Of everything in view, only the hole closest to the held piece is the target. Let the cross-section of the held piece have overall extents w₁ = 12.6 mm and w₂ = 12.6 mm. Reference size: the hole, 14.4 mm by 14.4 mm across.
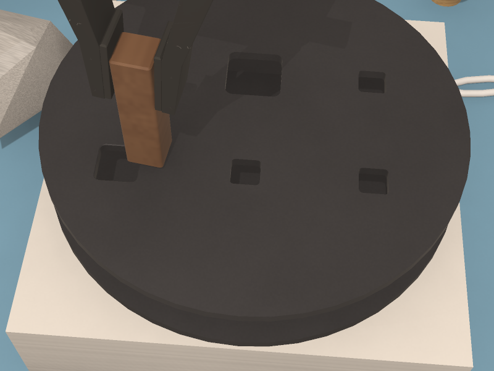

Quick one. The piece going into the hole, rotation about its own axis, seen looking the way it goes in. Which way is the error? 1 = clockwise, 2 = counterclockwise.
1

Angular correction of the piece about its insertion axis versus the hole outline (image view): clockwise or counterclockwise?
counterclockwise

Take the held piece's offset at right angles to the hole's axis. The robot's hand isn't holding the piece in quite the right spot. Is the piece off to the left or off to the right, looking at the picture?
It's off to the right.

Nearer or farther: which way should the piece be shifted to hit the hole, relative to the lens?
Nearer

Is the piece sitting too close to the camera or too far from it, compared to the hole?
Too far
